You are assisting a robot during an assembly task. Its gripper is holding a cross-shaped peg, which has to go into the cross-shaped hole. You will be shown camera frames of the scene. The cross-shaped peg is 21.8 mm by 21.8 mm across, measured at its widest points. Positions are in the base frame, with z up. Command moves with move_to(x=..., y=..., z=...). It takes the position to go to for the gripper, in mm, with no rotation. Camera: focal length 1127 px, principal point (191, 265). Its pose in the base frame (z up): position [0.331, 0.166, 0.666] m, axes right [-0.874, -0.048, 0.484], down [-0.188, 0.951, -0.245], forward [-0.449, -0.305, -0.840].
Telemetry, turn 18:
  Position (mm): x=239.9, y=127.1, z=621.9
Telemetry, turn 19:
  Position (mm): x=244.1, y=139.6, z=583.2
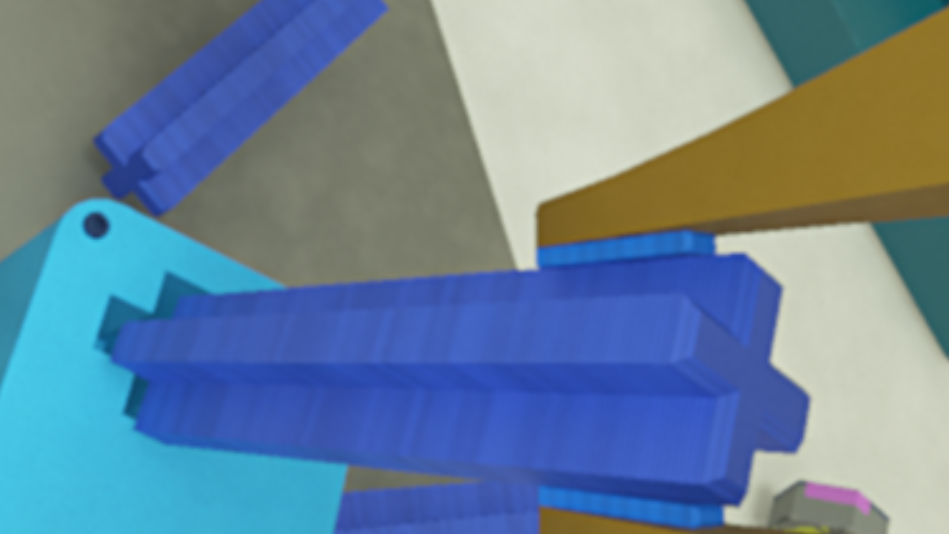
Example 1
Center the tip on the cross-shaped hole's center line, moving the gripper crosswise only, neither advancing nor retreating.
move_to(x=242.7, y=136.1, z=583.2)

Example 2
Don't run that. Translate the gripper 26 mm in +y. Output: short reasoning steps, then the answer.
Now at x=244.1, y=139.6, z=583.2
Move by x=0.0, y=26.0, z=0.0
x: 244.1 + 0.0 = 244.1
y: 139.6 + 26.0 = 165.6
z: 583.2 + 0.0 = 583.2
Final answer: move_to(x=244.1, y=165.6, z=583.2)

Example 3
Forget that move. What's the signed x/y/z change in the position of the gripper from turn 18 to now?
x=4.2, y=12.5, z=-38.7
